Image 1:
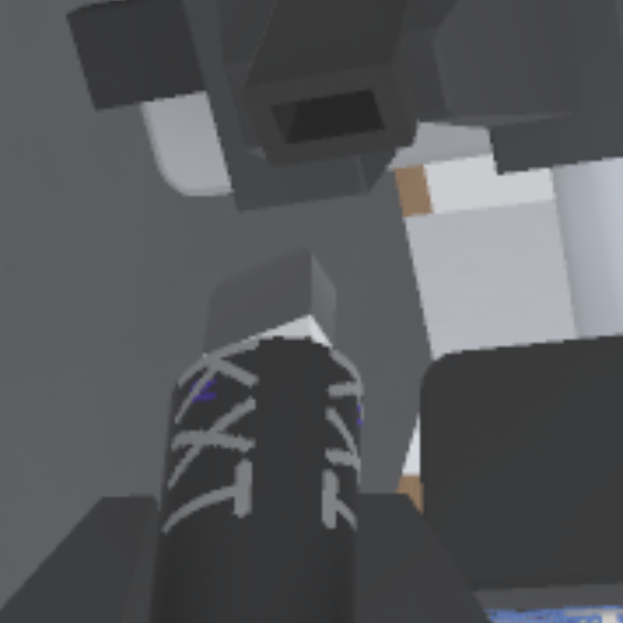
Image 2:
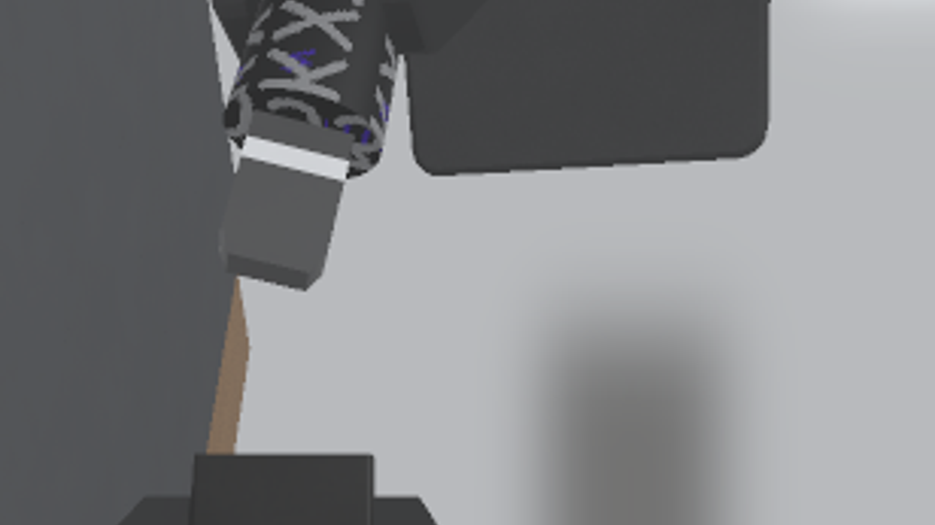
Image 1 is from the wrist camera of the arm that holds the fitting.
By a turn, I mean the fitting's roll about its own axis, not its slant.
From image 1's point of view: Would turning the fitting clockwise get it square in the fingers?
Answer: yes

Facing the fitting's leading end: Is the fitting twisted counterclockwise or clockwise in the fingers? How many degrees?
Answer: clockwise, 26 degrees
